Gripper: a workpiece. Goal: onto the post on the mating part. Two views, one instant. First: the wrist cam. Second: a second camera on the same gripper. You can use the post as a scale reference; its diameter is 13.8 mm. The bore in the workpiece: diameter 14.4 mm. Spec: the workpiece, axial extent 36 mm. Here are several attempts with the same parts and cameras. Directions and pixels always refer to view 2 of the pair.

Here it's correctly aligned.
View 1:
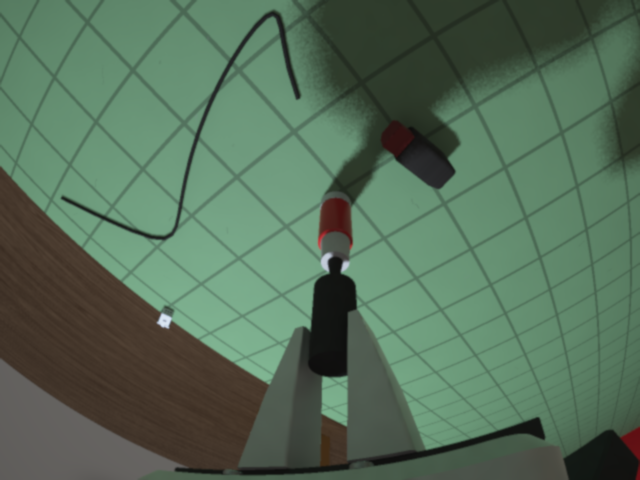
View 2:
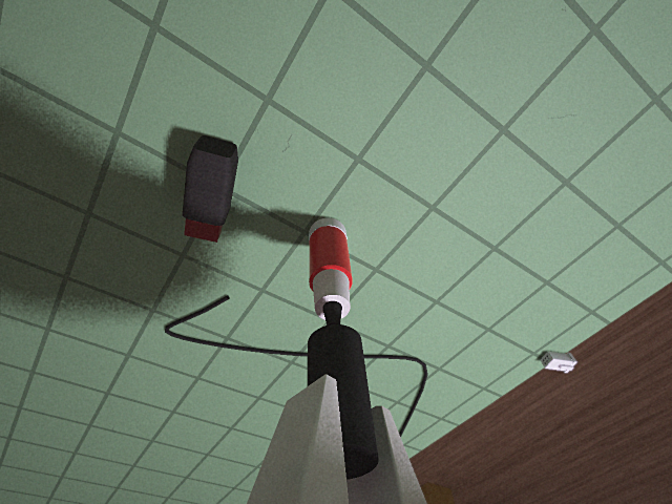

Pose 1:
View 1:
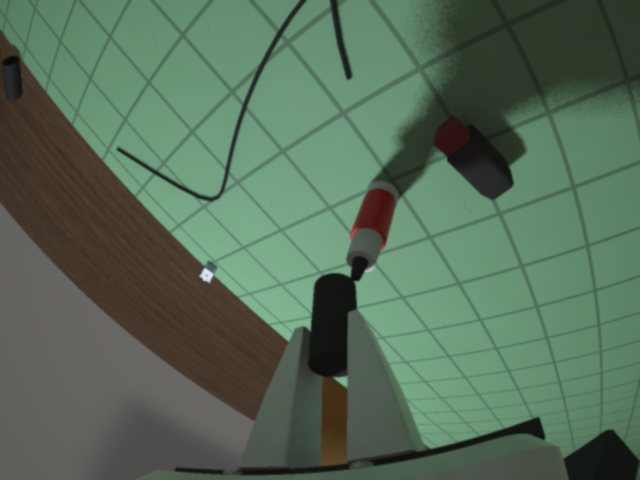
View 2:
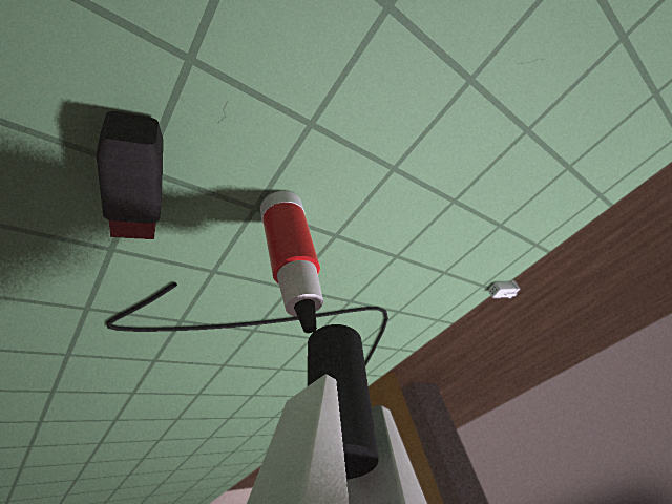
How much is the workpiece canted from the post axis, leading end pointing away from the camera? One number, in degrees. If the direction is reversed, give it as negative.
14.7

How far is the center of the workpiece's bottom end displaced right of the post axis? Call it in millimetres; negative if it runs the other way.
6.3
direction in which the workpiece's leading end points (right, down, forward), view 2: [-0.05, -0.58, 0.82]

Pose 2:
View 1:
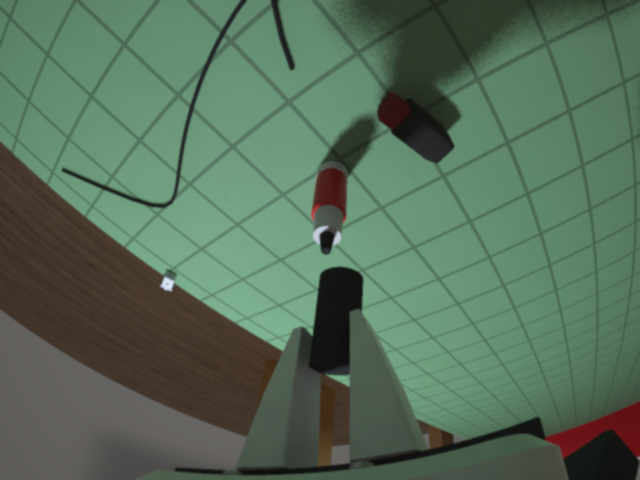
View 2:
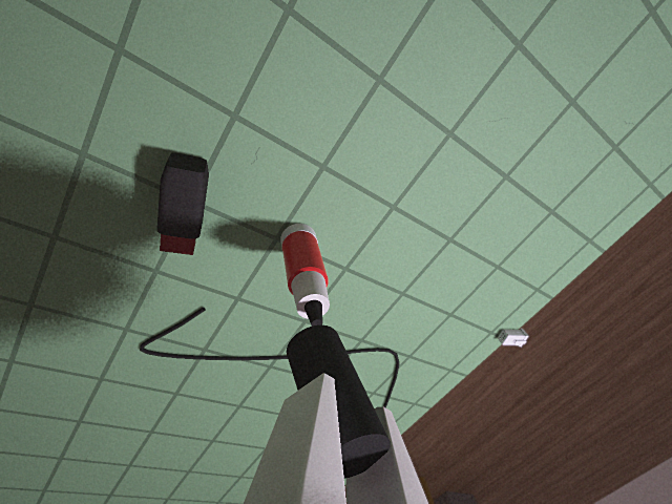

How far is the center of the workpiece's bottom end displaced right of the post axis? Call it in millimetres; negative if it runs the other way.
-2.7
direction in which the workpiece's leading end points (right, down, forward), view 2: [-0.34, -0.53, 0.78]

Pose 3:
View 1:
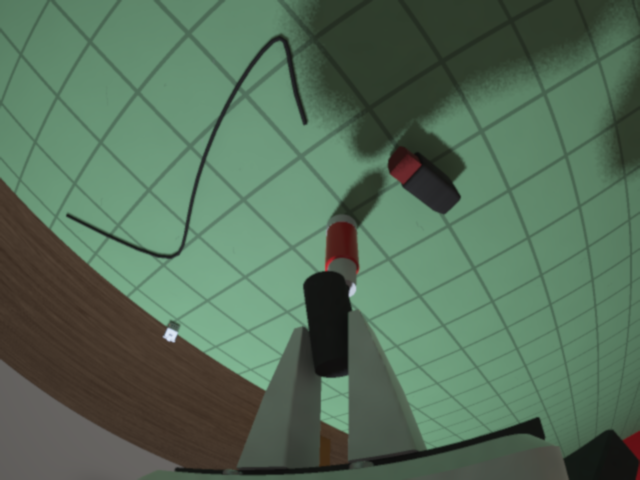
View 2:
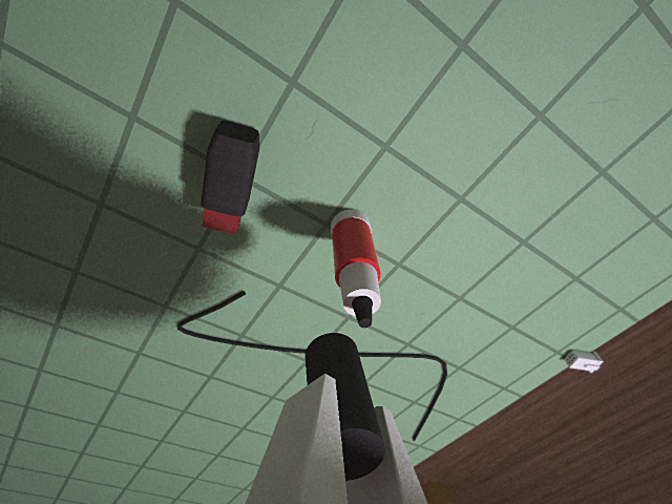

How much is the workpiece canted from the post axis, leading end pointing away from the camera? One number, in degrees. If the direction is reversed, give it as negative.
11.8

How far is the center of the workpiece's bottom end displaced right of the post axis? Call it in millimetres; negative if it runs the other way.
-11.5
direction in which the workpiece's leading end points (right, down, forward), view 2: [-0.12, -0.39, 0.91]

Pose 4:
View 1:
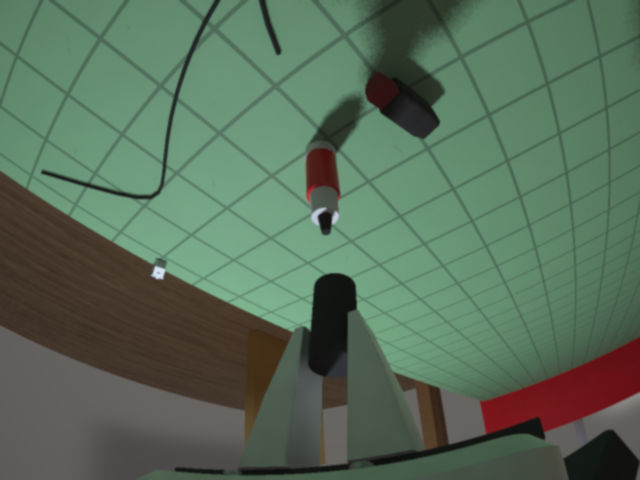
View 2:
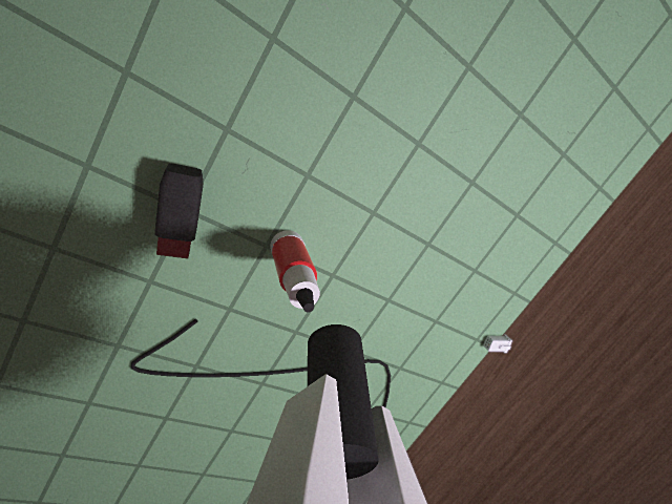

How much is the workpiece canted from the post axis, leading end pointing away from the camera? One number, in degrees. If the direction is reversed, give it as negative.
-5.8

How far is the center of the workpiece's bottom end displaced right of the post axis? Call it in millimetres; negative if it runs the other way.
4.0
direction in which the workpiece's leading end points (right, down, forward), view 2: [-0.05, -0.58, 0.82]

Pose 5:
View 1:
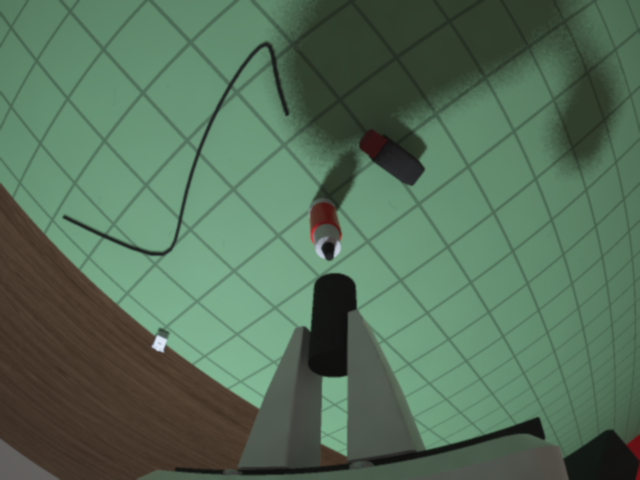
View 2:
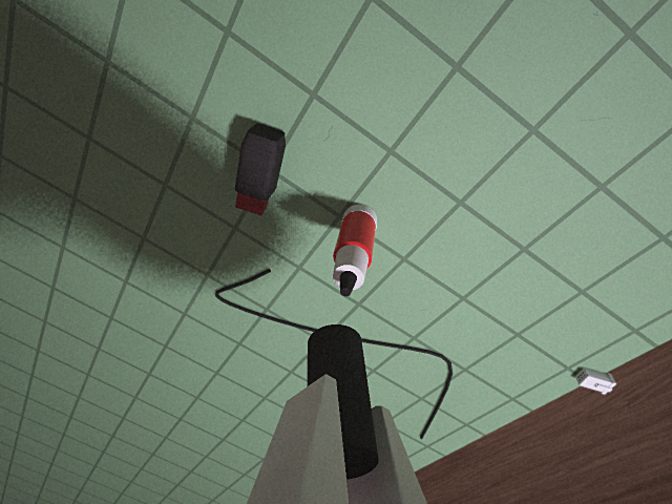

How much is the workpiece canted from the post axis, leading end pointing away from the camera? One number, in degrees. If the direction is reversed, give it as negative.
-0.3

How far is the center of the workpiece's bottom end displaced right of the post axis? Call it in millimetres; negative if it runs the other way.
-0.3
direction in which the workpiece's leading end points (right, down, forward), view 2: [-0.05, -0.58, 0.82]
